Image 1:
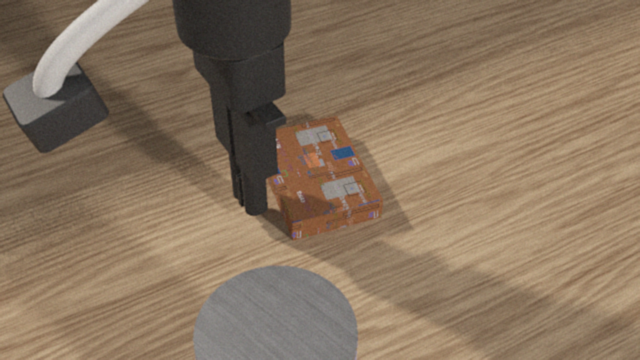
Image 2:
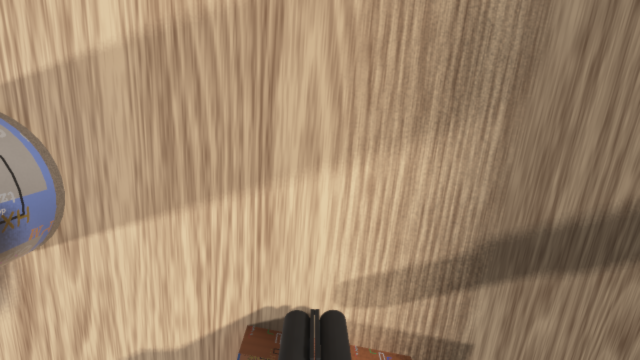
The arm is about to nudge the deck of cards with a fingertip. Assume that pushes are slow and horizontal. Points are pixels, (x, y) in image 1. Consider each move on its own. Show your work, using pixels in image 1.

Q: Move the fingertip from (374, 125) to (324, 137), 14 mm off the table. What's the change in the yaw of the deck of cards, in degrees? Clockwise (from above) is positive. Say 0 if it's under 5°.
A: Center of mass: (316, 174)
Looking along the push, its line passes 31 mm right of the center of mass.
Pushing on the right turns it counterclockwise.
Answer: -19

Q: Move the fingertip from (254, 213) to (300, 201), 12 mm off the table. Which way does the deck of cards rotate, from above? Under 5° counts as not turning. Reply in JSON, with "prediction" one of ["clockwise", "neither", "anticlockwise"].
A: Center of mass: (316, 174)
Looking along the push, its line passes 24 mm right of the center of mass.
Pushing on the right turns it counterclockwise.
Answer: {"prediction": "anticlockwise"}

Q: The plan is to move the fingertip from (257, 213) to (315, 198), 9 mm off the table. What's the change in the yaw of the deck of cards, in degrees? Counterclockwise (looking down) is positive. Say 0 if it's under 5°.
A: Center of mass: (316, 174)
Looking along the push, its line passes 22 mm right of the center of mass.
Pushing on the right turns it counterclockwise.
Answer: 25

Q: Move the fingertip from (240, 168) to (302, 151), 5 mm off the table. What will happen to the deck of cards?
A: Center of mass: (316, 174)
Looking along the push, its line passes 31 mm left of the center of mass.
Pushing on the left turns it clockwise.
Answer: It slides, and turns clockwise by about 35° (seen from above).

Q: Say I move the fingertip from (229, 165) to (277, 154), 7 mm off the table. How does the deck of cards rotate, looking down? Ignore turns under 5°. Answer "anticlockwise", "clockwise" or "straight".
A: Center of mass: (316, 174)
Looking along the push, its line passes 32 mm left of the center of mass.
Pushing on the left turns it clockwise.
Answer: clockwise
